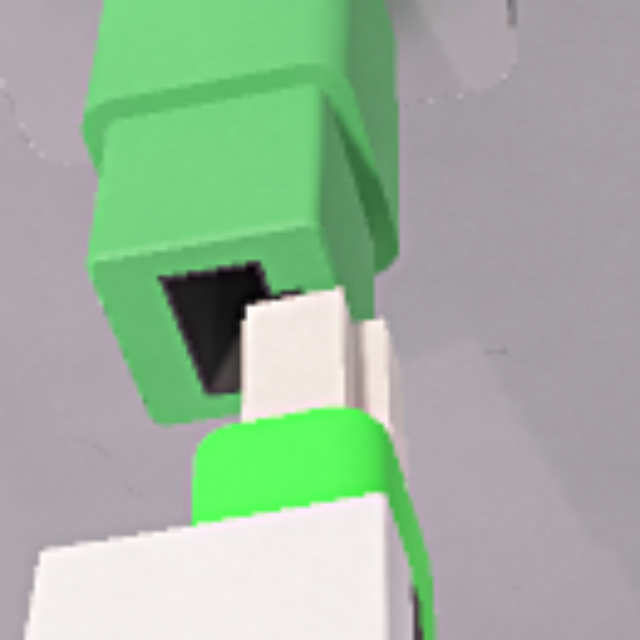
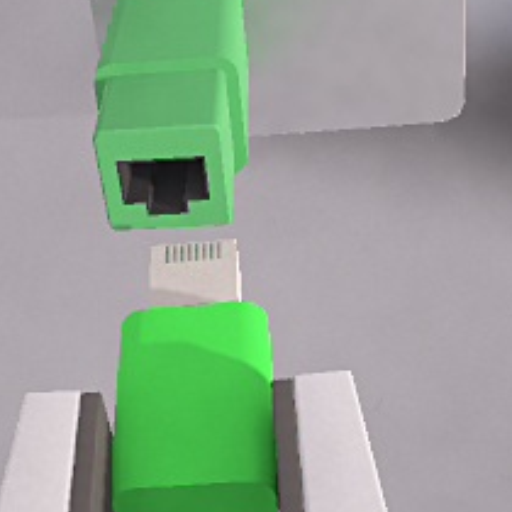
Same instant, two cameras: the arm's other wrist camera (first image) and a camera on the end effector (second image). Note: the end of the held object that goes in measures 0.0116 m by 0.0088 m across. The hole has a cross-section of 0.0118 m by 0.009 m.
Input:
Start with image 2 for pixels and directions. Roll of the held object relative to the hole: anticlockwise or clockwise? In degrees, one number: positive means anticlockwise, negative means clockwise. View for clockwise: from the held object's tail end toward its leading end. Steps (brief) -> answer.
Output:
Across its leading end, its midline runs from (154, 262) to (237, 255)
Matched to the hole, that would run from (154, 262) to (237, 255)
So it's rolled about 0°
=> 0
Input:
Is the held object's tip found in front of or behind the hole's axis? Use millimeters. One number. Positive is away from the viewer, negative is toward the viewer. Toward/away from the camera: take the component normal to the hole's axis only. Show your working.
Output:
Image 2: leading end at (196, 259), hole at (163, 180)
Image 1: leading end at (314, 357), hole at (232, 330)
Let g be the gap along the axis, d the offset away from image 2's camera, and s the offset to the right in image 2
s ≈ 5.8 mm
In image 2 it looks 10.3 mm out along the axis: 0.58 g + 0.81 d - 0.03 s = 10.3
In image 1 it looks 1.4 mm out along the axis: 0.69 g - 0.09 d - 0.72 s = 1.4
Solving: g = 8.9 mm, d = 6.5 mm
=> 6.5
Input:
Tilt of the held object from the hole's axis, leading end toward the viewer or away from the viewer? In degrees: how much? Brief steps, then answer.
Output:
Leading end at (196, 259)
30 mm back along its center line: (196, 425)
If it were straight, that would be at (182, 418)
The difference has a component of 5.5 px away from the viewer
At about 5.56 px/mm, that's 5.5 / 5.56 = 1.0 mm
Its tail end leans asin(1.0 / 30) = 2° that way, so its leading end points toward the viewer
=> 2 deg toward
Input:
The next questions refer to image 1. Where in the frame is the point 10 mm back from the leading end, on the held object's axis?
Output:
(315, 458)
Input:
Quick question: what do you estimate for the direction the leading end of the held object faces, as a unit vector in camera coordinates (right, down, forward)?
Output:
[0.00, -0.49, 0.87]
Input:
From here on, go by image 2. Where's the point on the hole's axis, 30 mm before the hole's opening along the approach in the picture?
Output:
(144, 323)
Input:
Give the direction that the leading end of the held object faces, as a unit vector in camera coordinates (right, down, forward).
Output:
[0.00, -0.49, 0.87]
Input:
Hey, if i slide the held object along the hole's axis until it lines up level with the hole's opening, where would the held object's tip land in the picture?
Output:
(199, 220)
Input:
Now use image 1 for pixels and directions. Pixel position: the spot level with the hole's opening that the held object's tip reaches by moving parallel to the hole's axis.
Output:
(317, 271)
